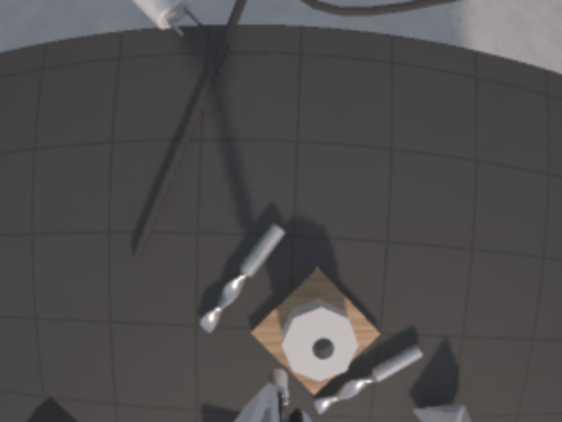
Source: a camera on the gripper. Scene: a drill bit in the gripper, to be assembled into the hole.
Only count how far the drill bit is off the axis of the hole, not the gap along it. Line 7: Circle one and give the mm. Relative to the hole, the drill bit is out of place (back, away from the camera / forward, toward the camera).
Back, away from the camera, 6.1 mm
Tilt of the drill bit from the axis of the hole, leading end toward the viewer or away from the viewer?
Away
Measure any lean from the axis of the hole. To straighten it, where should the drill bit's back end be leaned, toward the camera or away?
It should be leaned away from the camera.
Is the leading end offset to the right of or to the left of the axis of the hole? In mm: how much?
Left, 25.9 mm
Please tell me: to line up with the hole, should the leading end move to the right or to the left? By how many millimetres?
Right, 25.9 mm
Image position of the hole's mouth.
(323, 348)
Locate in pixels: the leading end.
(278, 377)
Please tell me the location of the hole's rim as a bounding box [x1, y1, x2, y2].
[312, 338, 334, 359]
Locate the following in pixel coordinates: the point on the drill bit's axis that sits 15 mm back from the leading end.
(277, 384)
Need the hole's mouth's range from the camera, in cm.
23.8 cm
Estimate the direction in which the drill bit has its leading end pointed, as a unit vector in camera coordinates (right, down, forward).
[0.02, -0.12, 0.99]
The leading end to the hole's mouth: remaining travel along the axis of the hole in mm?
Can't tell exactly from this far: about 8 to 33 mm. A closer look would settle it.
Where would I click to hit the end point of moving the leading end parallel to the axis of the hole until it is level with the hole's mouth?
(278, 367)
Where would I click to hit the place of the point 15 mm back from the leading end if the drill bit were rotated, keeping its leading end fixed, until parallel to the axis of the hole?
(278, 387)
